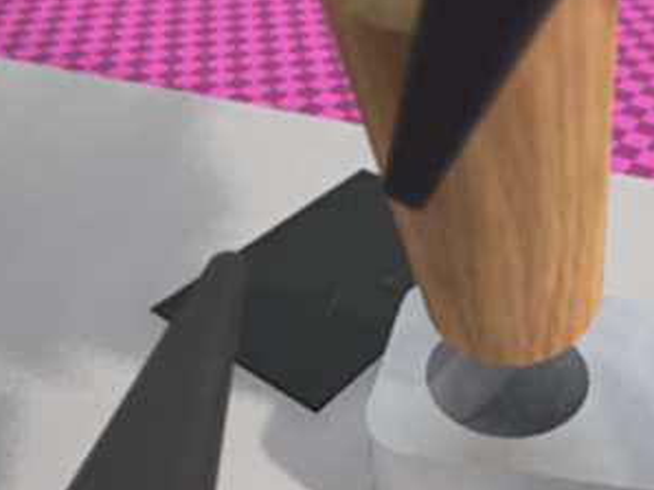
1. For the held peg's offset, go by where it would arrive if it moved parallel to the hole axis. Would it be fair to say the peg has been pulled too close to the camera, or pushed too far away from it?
pulled
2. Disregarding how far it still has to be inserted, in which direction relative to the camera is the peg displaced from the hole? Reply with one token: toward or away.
toward
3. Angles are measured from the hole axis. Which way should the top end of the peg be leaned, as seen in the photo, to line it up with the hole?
Right
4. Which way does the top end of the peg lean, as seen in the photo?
Left
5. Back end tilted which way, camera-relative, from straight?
Toward the camera.
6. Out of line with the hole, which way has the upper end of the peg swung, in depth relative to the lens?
Toward the lens
